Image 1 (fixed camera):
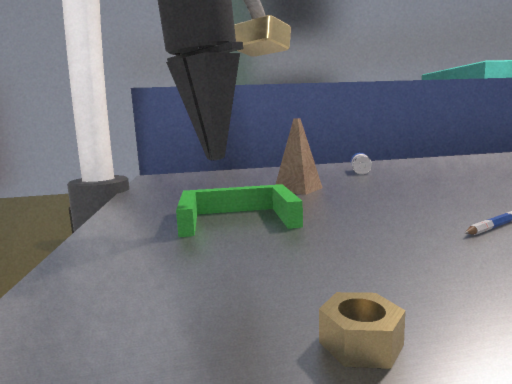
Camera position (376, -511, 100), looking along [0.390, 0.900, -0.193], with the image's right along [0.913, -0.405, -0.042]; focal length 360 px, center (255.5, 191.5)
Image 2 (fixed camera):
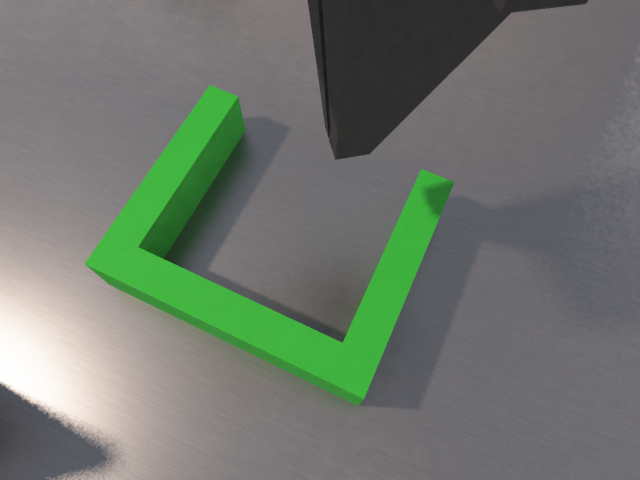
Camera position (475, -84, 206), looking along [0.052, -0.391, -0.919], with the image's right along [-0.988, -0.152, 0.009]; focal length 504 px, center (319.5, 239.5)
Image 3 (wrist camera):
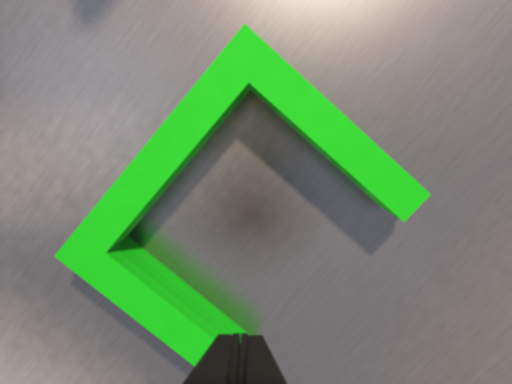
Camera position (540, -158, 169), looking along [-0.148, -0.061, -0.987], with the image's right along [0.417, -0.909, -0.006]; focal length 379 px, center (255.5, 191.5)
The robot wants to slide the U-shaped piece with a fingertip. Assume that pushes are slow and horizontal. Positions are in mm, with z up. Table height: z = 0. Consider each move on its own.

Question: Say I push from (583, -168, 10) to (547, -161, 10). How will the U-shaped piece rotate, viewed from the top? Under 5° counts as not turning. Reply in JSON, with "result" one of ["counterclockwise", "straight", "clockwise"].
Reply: {"result": "straight"}

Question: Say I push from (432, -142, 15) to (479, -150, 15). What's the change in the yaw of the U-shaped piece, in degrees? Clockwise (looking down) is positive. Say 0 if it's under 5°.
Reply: 0

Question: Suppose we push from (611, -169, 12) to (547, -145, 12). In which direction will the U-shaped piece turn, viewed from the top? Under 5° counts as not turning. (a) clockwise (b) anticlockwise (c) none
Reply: b

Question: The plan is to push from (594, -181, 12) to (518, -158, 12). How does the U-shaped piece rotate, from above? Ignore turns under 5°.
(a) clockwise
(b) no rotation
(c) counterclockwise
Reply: b

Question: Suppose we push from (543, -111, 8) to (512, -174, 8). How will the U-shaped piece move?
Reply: It slides, and turns clockwise by about 30° (seen from above).

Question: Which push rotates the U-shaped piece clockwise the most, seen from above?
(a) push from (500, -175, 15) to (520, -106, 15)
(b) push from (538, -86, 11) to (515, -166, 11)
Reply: (b)

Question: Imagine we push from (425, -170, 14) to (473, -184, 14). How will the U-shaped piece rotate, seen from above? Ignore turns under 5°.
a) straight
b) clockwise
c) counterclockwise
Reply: c

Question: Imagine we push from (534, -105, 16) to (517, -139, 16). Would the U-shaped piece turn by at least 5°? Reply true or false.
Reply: false

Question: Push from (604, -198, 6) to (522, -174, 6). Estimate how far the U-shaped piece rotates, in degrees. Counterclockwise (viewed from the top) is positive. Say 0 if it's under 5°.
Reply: -10

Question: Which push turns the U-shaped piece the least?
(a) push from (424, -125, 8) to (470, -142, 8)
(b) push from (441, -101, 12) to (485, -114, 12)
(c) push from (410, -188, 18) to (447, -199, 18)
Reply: (a)

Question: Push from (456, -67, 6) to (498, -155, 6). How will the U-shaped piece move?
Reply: It slides, and turns counterclockwise by about 30° (seen from above).
